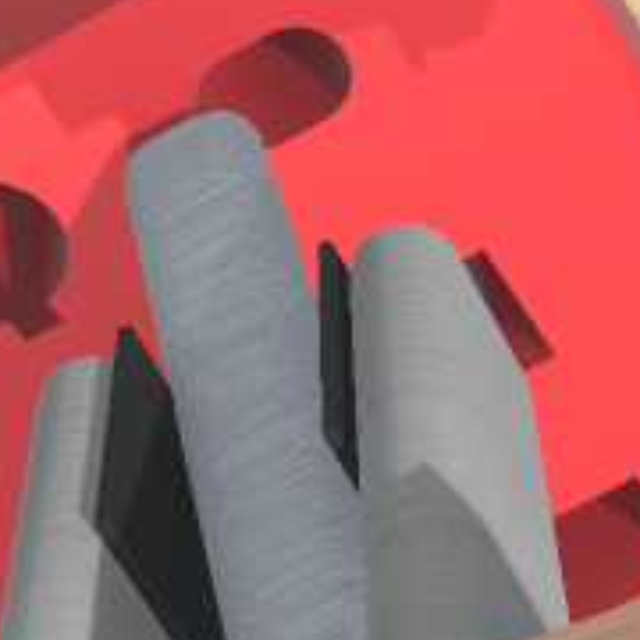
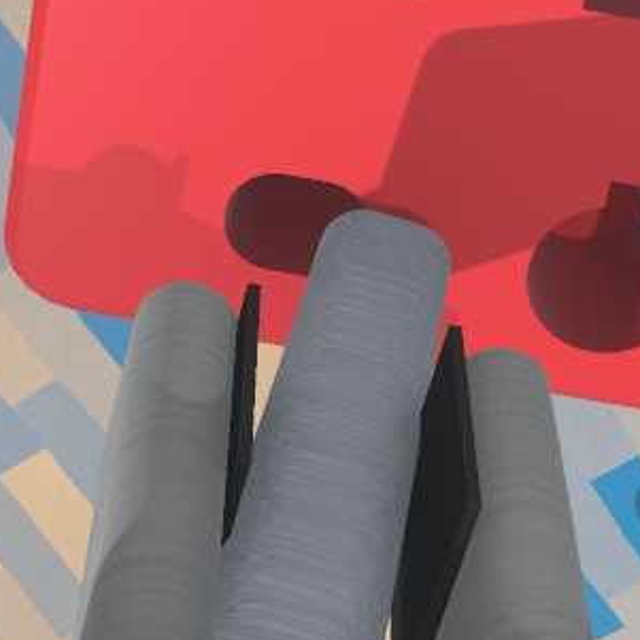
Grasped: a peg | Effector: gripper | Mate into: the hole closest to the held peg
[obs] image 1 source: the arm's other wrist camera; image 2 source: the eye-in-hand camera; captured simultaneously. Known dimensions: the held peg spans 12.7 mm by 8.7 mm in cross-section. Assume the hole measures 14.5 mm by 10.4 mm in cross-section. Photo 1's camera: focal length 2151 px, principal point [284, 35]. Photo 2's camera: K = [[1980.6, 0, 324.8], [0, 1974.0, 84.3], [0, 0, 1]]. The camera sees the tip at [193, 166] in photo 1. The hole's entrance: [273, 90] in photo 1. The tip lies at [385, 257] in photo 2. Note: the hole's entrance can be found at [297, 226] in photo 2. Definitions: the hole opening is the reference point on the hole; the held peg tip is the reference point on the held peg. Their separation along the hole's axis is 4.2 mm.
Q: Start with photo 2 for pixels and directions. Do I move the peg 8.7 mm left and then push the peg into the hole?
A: No. Tilt the peg's rear end 5.1° right, pivoting on its tip. Roll it 3.9° counterclockwise, as seen from its rear end. Then make that move, and guide it straight in.
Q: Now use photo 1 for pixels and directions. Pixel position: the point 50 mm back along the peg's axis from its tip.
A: [300, 540]
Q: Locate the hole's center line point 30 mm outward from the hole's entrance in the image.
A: [312, 293]
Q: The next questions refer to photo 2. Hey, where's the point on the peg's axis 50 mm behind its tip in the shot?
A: [312, 542]
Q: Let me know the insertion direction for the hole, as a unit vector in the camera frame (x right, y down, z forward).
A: [0.04, -0.35, 0.94]
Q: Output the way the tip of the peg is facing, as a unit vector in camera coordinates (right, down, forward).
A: [0.13, -0.33, 0.93]
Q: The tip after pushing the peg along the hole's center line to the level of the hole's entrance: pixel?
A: [386, 238]
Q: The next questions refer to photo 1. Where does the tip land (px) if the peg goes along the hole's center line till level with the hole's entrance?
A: [190, 140]
